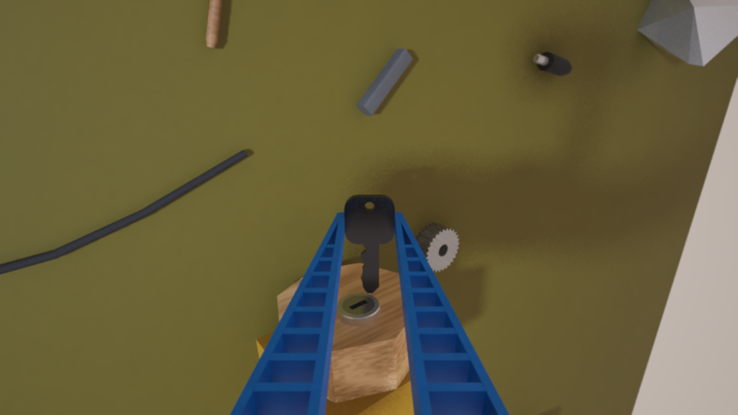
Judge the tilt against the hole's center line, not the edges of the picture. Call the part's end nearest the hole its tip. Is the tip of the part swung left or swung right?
It's swung left.
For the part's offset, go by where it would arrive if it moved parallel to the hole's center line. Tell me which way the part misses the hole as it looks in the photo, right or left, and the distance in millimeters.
Right, 5 millimeters
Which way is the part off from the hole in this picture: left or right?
right
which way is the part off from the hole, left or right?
right
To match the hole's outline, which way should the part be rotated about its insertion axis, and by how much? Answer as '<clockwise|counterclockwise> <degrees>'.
counterclockwise 36.8
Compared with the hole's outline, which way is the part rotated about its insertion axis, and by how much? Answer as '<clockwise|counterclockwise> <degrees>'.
clockwise 36.8
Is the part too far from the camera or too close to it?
Too far from the camera, by 7 mm.
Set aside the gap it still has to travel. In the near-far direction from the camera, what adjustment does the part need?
Move it nearer the camera.
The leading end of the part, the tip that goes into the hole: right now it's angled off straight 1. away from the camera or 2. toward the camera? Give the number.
2
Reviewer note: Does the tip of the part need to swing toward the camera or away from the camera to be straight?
The tip needs to swing 3.8° away from the camera.
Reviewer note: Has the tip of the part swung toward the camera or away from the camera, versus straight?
The tip has swung 3.8° toward the camera.
